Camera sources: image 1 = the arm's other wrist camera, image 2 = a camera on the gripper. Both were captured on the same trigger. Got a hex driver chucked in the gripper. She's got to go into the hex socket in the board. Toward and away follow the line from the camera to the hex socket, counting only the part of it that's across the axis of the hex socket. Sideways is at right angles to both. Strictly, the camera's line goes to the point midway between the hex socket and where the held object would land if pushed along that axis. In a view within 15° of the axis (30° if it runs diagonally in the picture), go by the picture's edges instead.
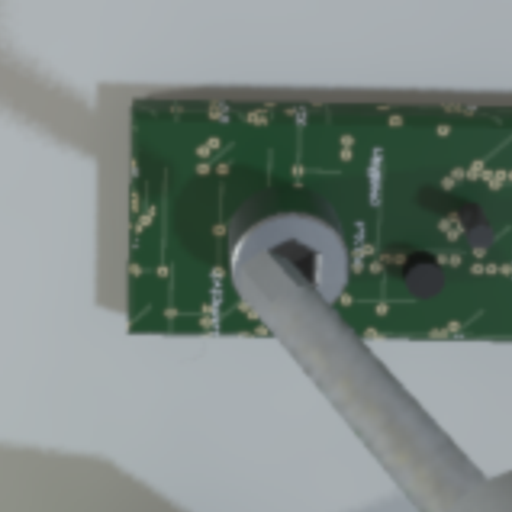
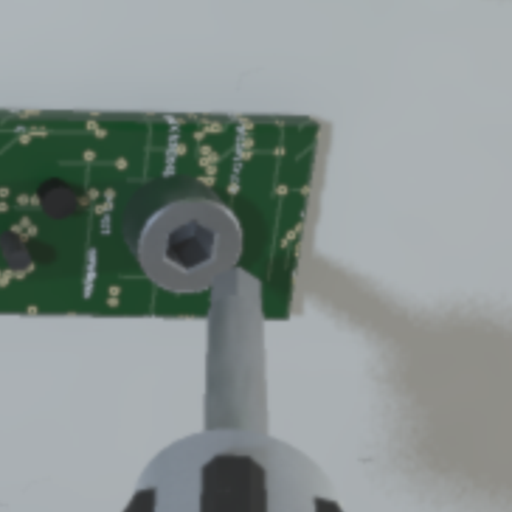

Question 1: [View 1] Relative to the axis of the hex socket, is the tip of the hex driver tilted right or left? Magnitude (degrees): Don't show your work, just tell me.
Left, 17.7°
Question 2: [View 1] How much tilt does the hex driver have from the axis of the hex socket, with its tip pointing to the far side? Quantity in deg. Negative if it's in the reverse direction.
-4.9
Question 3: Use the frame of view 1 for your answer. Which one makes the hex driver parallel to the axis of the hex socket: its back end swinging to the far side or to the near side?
Near side
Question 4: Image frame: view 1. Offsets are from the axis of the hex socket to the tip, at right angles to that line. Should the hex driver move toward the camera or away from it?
away
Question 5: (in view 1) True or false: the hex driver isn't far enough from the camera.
True
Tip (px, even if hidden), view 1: (262, 274)
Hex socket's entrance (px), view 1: (290, 268)
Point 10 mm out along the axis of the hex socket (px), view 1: (297, 306)
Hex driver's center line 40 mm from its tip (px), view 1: (420, 457)
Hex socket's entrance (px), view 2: (191, 247)
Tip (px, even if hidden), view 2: (235, 289)
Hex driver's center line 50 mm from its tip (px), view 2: (236, 480)
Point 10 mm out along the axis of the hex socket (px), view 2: (214, 279)
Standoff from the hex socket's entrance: 0.0073 m
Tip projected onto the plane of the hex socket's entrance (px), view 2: (217, 265)
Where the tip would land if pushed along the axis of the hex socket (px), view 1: (258, 247)
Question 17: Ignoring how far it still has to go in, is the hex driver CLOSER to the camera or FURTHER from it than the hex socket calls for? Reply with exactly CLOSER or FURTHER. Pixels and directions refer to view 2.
FURTHER
